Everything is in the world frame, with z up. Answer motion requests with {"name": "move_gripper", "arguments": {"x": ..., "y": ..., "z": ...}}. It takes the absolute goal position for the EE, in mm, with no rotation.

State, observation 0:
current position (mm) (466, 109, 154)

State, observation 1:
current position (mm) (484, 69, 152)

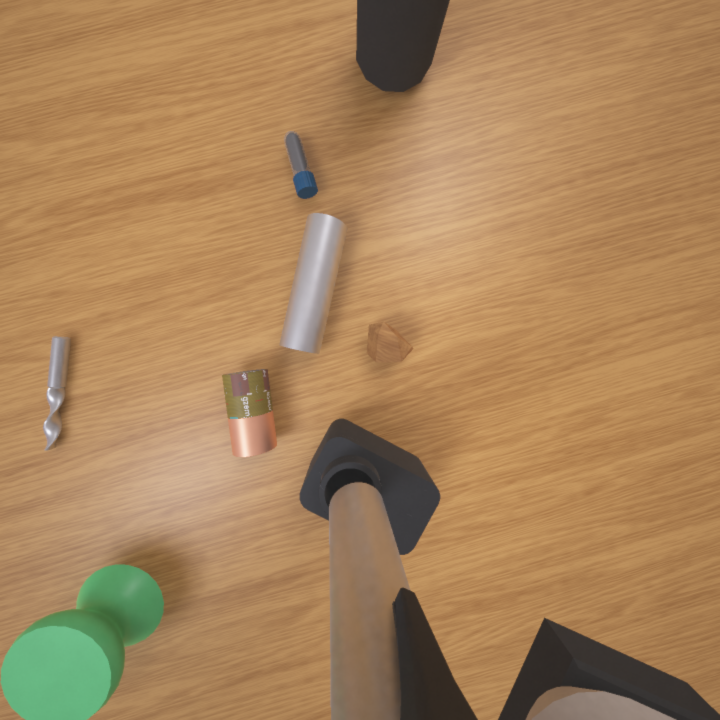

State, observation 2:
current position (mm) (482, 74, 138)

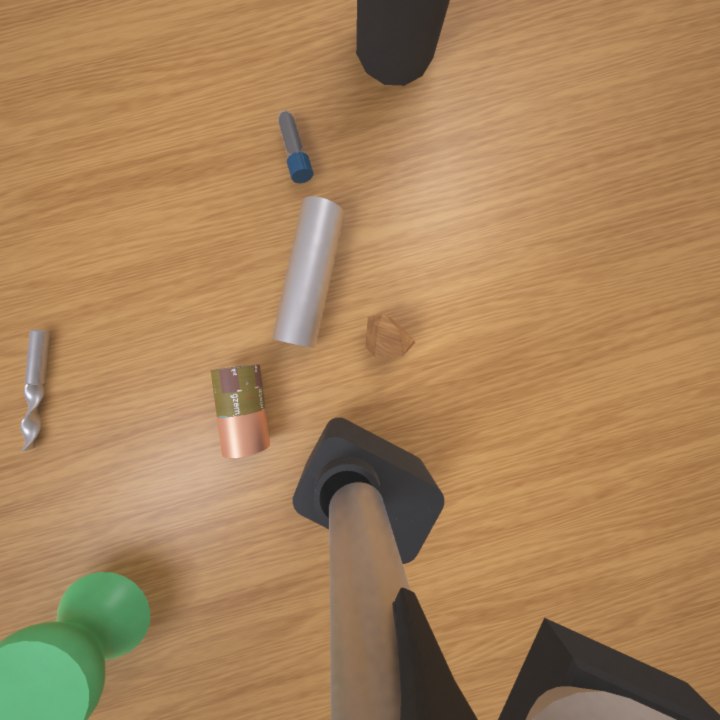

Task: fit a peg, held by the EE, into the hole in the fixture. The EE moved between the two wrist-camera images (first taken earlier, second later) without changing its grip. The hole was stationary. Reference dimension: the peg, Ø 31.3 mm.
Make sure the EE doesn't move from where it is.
{"name": "move_gripper", "arguments": {"x": 482, "y": 74, "z": 138}}

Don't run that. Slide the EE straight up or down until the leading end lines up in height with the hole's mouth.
{"name": "move_gripper", "arguments": {"x": 482, "y": 74, "z": 134}}
